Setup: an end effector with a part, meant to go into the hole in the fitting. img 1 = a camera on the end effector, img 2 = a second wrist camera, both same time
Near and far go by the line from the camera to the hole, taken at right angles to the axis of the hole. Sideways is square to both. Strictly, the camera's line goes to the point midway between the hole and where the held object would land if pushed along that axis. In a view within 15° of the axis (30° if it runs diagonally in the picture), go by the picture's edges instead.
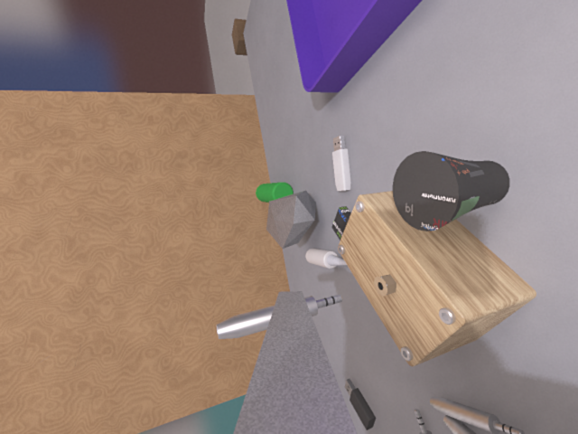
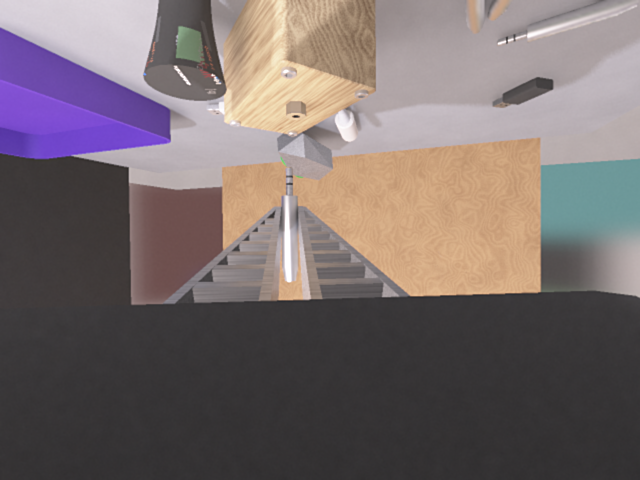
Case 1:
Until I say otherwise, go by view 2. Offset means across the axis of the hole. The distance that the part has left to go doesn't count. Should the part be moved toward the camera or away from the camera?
away from the camera
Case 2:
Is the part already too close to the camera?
Yes
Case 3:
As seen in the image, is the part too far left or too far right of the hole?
Too far left
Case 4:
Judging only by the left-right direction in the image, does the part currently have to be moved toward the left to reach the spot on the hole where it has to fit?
No
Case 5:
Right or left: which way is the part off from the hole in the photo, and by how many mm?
Left, 3.7 mm
